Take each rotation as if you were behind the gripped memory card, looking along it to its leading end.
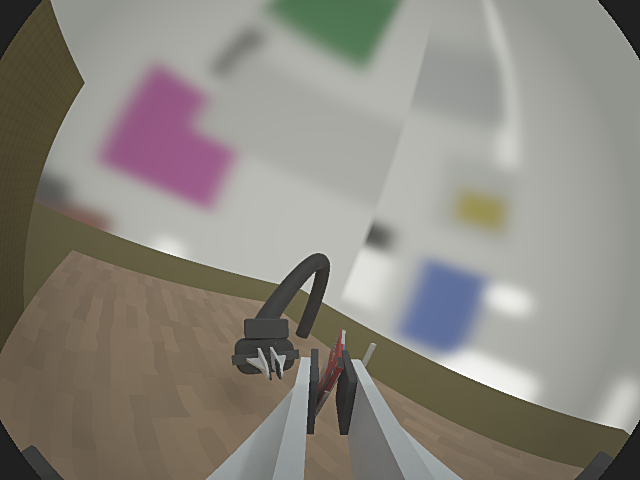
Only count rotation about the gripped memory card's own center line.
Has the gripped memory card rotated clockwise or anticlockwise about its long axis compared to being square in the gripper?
Clockwise

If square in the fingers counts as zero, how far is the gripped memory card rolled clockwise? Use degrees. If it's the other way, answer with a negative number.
17
